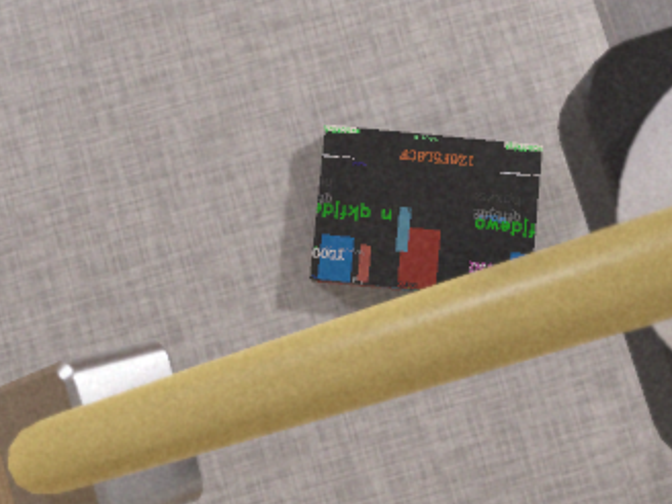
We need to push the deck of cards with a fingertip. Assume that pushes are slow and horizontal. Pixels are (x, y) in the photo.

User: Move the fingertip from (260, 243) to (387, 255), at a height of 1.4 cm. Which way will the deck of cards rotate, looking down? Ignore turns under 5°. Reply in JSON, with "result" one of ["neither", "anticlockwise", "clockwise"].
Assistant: {"result": "anticlockwise"}

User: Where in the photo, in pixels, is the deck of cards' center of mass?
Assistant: (425, 214)

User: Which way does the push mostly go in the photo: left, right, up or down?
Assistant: right
